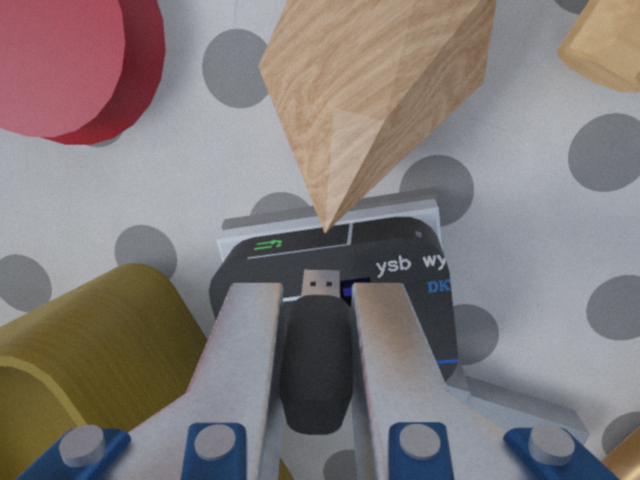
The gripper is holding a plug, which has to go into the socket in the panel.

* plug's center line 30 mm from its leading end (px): [316, 380]
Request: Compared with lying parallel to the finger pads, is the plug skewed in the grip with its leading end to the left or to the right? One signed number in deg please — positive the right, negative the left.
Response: 2
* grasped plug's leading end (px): [321, 282]
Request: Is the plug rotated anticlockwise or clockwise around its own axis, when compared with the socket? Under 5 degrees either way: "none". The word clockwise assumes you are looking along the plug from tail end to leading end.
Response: clockwise
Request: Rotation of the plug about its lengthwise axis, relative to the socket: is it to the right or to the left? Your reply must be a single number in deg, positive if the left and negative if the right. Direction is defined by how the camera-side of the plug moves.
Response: -11
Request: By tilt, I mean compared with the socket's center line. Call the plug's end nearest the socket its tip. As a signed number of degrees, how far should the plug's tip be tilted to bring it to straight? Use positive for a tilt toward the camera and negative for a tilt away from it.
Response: -8°
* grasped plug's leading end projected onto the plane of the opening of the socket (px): [325, 263]
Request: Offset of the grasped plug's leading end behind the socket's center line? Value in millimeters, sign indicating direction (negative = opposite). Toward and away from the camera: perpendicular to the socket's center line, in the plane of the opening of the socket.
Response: -7.0
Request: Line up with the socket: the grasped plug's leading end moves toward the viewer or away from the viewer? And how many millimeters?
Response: away, 7.0 mm
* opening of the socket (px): [355, 292]
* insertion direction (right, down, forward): [0.10, -0.37, 0.92]
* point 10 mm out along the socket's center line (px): [354, 312]
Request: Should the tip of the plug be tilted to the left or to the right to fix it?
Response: The tip should be tilted to the right.
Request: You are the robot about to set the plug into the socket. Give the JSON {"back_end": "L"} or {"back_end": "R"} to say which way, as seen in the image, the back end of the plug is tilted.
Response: {"back_end": "R"}
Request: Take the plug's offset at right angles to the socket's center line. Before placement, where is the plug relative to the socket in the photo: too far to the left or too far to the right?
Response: It's too far to the left.
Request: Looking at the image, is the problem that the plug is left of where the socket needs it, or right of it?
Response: It's left of it.
